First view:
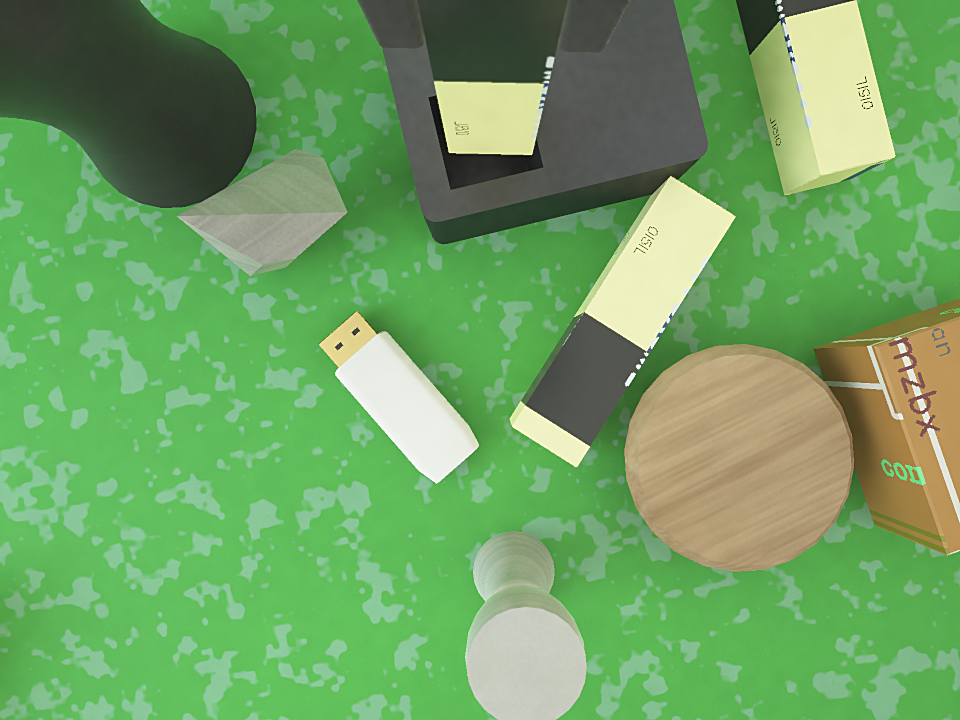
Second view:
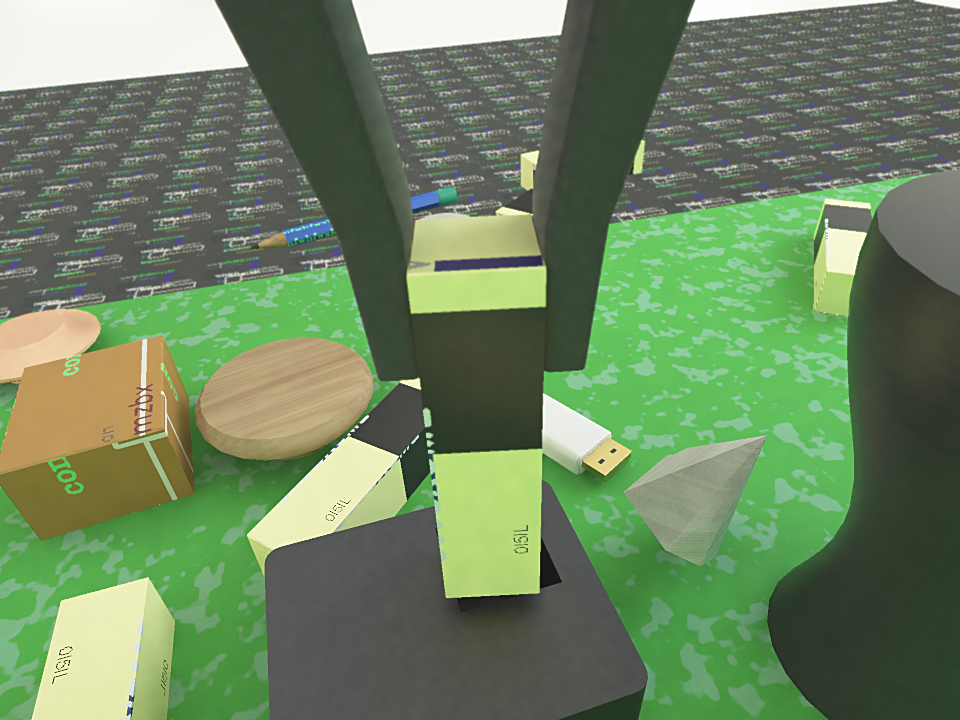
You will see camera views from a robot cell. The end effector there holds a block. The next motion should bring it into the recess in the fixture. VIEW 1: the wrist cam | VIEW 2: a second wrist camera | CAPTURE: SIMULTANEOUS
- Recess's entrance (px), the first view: [485, 132]
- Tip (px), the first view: [491, 112]
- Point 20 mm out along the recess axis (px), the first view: [485, 97]
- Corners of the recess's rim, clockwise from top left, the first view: [428, 97], [521, 74], [543, 167], [450, 190]
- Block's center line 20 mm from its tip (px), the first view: [492, 77]
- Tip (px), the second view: [490, 557]
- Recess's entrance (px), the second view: [495, 554]
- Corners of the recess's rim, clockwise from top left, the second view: [435, 528], [525, 503], [562, 582], [460, 612]
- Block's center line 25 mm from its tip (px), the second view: [486, 477]
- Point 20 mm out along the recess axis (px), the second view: [493, 496]
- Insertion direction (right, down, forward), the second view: [0.04, 0.80, 0.60]
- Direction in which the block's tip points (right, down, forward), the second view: [0.04, 0.82, 0.58]
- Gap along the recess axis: 4 mm
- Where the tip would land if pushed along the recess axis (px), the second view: [491, 567]
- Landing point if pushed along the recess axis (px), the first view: [491, 118]
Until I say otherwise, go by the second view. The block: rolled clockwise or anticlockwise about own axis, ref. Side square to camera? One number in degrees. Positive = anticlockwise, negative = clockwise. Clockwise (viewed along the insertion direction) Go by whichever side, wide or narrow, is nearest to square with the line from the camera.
0
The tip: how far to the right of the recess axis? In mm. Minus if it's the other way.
-1
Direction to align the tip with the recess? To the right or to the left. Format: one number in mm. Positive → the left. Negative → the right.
-1
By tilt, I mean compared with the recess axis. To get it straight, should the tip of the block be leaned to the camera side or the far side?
Lean it 2° to the far side.
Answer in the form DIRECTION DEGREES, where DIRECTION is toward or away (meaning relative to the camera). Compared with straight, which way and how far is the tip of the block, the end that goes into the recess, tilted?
toward 2
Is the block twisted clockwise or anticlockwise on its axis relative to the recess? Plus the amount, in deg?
15 degrees clockwise
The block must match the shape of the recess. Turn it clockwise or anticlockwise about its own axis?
Anticlockwise
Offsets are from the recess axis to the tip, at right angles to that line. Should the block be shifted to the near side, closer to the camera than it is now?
No
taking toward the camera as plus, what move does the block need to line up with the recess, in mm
-3 mm
